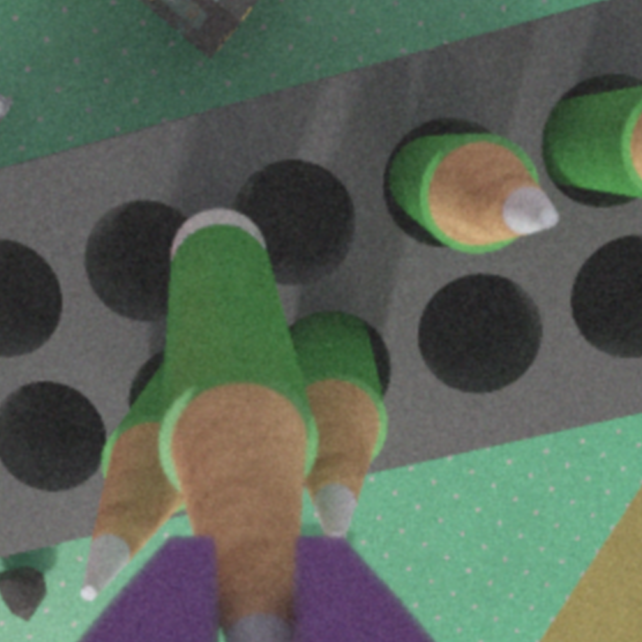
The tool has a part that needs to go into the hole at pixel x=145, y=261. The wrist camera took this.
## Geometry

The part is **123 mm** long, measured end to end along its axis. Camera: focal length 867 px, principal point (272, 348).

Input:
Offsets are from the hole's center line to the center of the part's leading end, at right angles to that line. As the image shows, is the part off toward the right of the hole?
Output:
Yes

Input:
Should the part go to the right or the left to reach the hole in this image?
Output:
The left

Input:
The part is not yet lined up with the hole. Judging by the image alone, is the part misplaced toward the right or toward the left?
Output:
Toward the right

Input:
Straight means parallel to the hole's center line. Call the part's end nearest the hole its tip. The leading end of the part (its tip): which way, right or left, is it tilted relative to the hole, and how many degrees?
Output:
Left, 8.2°

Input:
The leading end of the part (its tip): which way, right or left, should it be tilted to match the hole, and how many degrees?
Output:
Right, 8.2°

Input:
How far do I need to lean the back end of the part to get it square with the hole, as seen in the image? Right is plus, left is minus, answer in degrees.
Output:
-8.2°

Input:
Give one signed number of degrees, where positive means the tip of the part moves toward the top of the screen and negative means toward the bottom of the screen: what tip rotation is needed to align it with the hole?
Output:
-9.5

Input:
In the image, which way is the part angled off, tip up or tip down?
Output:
Tip up

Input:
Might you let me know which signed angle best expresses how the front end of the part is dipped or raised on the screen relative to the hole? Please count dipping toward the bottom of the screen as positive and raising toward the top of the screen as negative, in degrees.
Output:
-9.5°

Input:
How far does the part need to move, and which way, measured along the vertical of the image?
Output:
2.5 mm toward the bottom

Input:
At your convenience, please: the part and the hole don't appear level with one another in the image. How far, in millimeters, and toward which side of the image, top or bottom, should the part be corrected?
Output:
Toward the bottom, 2.5 mm

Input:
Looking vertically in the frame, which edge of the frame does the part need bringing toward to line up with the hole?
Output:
The bottom edge
